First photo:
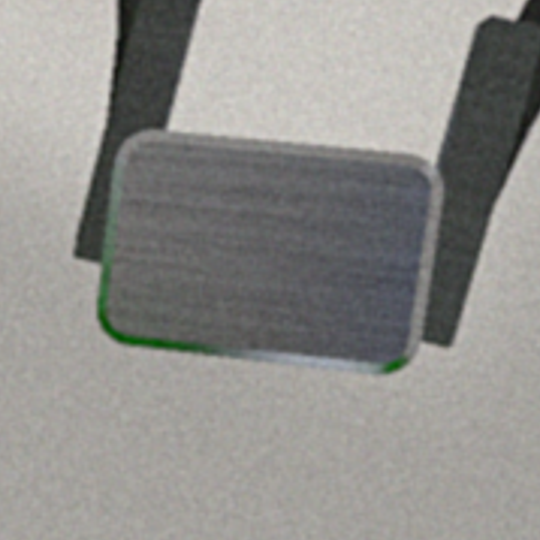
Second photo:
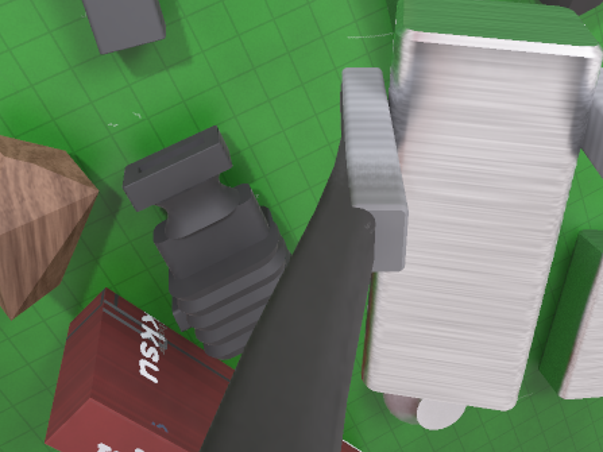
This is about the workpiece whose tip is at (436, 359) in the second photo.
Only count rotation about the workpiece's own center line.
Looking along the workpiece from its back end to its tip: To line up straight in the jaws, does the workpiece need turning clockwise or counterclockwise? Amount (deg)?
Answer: Counterclockwise, 7.4 deg
